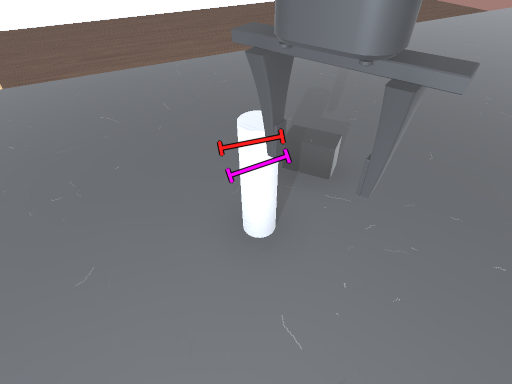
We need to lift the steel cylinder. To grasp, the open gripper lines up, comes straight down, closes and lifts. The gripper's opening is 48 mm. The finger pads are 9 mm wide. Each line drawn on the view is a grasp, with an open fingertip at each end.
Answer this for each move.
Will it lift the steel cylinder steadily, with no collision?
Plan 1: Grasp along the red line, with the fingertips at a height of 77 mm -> No
